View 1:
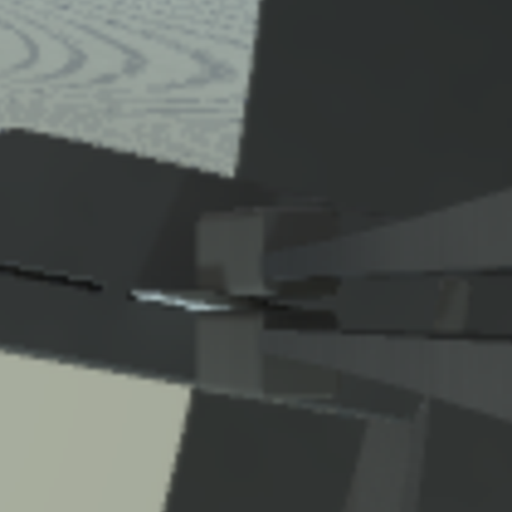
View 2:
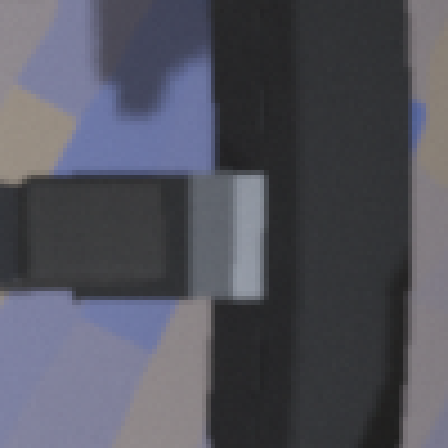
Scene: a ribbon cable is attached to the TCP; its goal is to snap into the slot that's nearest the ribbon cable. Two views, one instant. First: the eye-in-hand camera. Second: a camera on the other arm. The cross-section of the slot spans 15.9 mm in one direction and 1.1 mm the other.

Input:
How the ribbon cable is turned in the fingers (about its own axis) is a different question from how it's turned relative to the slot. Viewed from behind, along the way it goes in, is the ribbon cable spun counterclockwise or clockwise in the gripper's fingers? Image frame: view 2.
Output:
clockwise
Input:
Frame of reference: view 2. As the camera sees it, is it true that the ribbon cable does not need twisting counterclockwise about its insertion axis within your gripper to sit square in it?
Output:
No
